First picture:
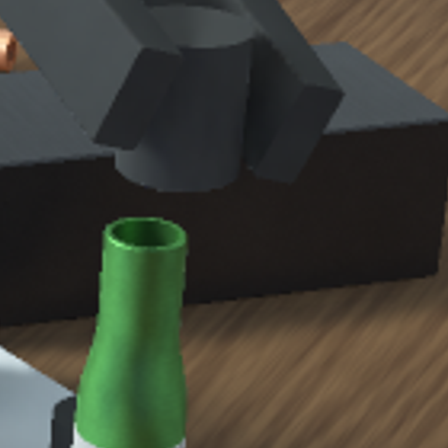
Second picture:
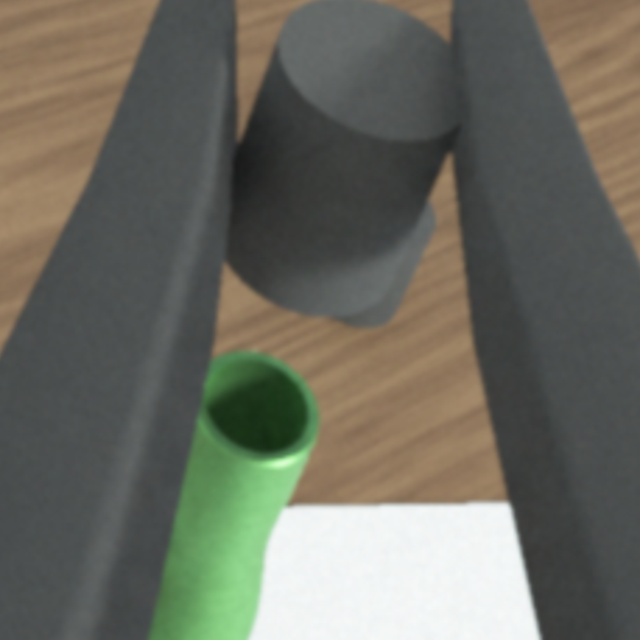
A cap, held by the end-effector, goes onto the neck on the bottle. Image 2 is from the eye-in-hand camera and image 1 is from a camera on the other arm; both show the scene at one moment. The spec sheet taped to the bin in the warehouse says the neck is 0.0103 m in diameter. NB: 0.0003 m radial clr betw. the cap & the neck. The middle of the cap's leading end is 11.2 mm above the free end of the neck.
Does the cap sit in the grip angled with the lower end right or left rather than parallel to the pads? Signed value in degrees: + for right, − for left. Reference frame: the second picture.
-17
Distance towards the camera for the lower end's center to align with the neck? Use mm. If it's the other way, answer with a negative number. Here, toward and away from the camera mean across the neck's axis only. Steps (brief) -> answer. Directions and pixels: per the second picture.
The second picture: lower end at (303, 241), neck at (257, 404)
The first picture: lower end at (176, 169), neck at (146, 233)
Let g be the gap along the axis, d the offset away from the second picture's camera, and s the offset to the right in the second picture
s ≈ -1.6 mm
In the second picture it looks 12.0 mm out along the axis: 0.66 g + 0.75 d + 0.01 s = 12.0
In the first picture it looks 8.0 mm out along the axis: 0.91 g - 0.4 d - 0.09 s = 8.0
Solving: g = 11.3 mm, d = 6.1 mm
Final answer: 6.1
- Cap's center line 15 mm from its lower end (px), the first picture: (187, 52)
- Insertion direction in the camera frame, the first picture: [-0.01, 0.91, 0.41]
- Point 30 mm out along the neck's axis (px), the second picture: (379, 120)
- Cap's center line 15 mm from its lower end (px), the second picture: (362, 98)
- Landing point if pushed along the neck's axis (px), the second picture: (262, 338)
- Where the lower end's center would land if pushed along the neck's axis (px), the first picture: (169, 253)
